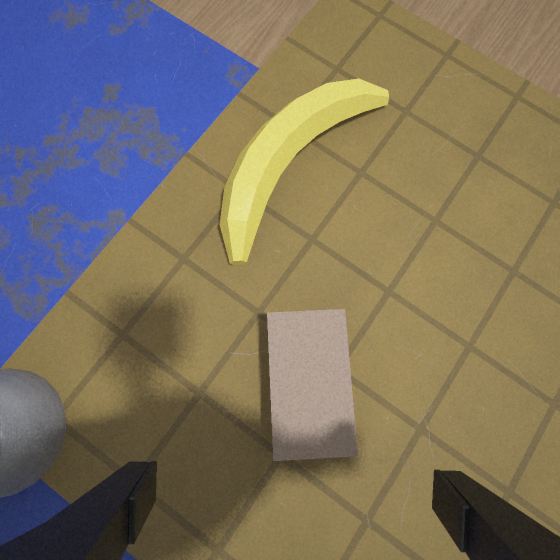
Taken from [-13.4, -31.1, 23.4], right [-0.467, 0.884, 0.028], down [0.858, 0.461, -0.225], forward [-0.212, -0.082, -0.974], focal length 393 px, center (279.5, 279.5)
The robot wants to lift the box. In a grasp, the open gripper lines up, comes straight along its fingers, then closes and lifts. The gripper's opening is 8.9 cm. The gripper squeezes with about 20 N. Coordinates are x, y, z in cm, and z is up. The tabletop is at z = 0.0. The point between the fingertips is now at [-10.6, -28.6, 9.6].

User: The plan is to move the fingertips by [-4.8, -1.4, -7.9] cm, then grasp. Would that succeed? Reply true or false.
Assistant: true
